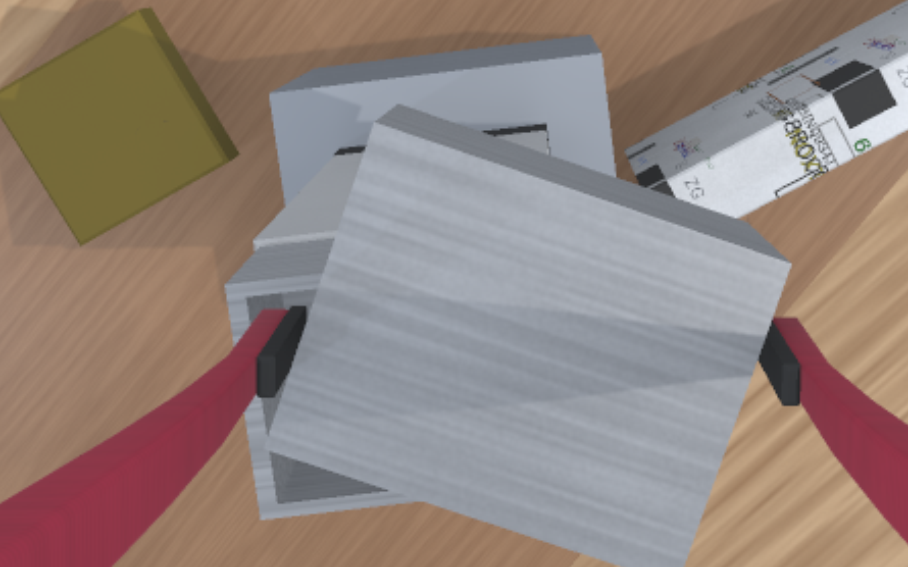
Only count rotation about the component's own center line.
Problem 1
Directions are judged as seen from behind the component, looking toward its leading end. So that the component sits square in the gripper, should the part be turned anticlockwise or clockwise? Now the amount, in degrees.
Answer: 18° anticlockwise
